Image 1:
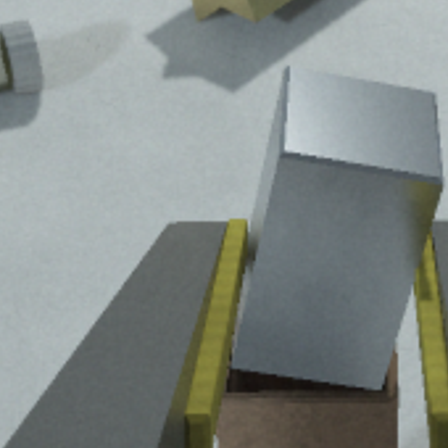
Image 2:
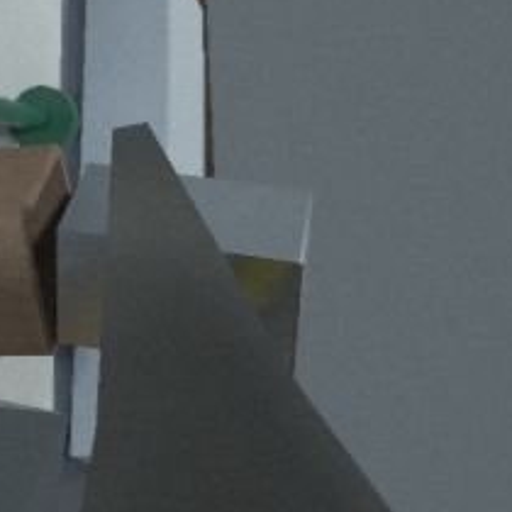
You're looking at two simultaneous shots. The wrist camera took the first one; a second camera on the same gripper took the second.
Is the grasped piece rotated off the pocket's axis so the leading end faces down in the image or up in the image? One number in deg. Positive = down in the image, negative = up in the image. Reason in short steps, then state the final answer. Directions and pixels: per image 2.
Leading end at x=69, y=249
20 mm back along its center line: x=234, y=273
If it were straight, that would be at x=232, y=242
The difference has a component of 31.8 px down in the image
At about 8.68 px/mm, that's 31.8 / 8.68 = 3.7 mm
Its tail end leans asin(3.7 / 20) = 11° that way, so its leading end points up in the image
=> -11
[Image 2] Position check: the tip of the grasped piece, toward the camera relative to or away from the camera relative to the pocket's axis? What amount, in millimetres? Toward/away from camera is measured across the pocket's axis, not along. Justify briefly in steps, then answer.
Image 2: leading end at x=69, y=249, pocket at x=57, y=246
Image 1: leading end at x=307, y=330, pocket at x=307, y=337
Let g be the gap along the axis, d the offset away from image 2's camera, and s the offset downward in image 2
s ≈ 0.5 mm
In image 2 it looks 1.4 mm out along the axis: 0.95 g + 0.31 d = 1.4
In image 1 it looks -0.1 mm across the axis (right is positive): 0.55 d + 0.83 s = -0.1
Solving: g = 1.8 mm, d = -0.9 mm
=> toward, 0.9 mm
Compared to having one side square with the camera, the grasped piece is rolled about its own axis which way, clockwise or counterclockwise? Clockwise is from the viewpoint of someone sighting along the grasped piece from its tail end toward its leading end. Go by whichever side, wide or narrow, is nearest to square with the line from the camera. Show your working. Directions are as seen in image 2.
Across its leading end, its midline runs from x=68, y=300 to x=69, y=197
Square to the camera, that would run from x=60, y=311 to x=77, y=189
So it's rolled about 34° counterclockwise
=> counterclockwise
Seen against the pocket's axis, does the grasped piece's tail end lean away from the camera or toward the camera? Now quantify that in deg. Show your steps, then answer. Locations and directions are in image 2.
If it were straight, the grasped piece would be seen about 72° from end-on
It's seen about 79° from end-on
Its tail end leans 79 - 72 = 7° away from the camera, so its leading end points toward the camera
=> away, 7°
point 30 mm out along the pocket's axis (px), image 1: x=301, y=107
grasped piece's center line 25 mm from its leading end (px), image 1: x=355, y=145
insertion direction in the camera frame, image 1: [-0.01, 0.83, 0.56]
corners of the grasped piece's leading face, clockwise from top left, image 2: x=83, y=167, x=82, y=267, x=54, y=336, x=54, y=229
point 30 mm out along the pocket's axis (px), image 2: x=304, y=234
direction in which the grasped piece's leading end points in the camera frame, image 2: [-0.96, -0.10, 0.26]
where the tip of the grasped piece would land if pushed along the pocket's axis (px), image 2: x=55, y=250
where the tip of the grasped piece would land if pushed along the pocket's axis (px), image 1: x=307, y=342
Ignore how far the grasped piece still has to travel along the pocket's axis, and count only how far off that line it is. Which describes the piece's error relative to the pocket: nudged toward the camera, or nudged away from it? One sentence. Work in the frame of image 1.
It's nudged toward the camera.
